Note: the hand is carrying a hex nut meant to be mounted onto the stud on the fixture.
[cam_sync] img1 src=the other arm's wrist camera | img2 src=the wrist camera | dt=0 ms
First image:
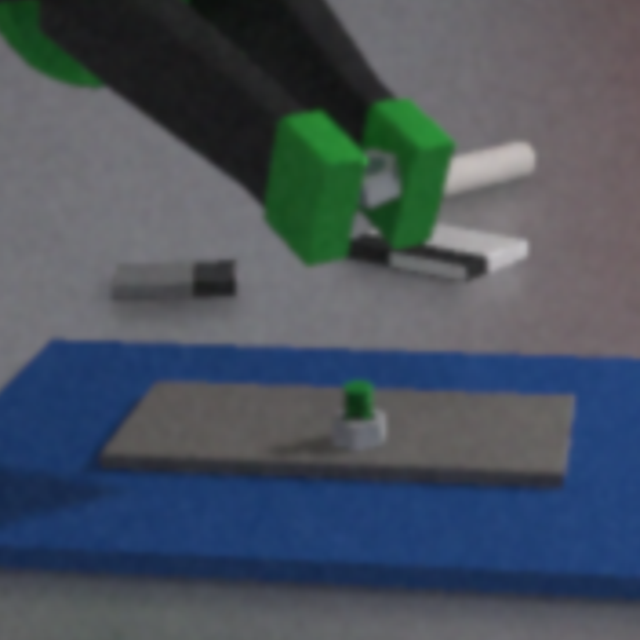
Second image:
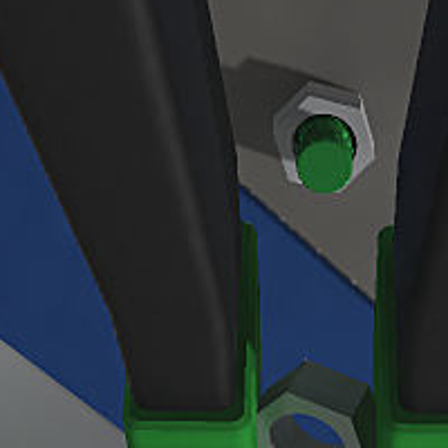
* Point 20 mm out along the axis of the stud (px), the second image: (325, 248)
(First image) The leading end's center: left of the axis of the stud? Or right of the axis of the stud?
Right
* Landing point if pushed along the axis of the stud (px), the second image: (326, 227)
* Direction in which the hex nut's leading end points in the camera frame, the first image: [0.21, 0.71, 0.67]
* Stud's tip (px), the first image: (357, 385)
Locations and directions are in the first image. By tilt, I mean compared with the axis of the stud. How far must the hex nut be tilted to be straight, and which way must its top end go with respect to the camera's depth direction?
17.8 degrees, top end away from the camera
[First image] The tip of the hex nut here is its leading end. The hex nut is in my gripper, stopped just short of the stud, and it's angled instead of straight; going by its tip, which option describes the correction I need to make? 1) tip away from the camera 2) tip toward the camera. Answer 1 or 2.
2
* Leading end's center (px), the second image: (327, 412)
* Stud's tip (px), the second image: (324, 167)
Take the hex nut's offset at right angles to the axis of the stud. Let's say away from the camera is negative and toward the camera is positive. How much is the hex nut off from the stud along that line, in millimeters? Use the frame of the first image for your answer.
+5 mm
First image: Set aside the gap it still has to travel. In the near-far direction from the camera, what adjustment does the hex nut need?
Move it farther from the camera.
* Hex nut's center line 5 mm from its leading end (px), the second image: (307, 447)
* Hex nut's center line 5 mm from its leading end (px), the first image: (367, 167)
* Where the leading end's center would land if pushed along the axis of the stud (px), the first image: (377, 394)
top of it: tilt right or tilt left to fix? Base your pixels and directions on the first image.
right
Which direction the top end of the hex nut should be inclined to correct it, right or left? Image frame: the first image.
It should be inclined to the right.
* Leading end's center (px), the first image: (373, 191)
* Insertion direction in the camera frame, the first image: [0.01, 0.90, 0.43]
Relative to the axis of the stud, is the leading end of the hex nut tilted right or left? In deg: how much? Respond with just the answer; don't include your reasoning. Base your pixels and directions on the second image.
Right, 19.9°
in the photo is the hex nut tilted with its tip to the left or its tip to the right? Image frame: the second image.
right
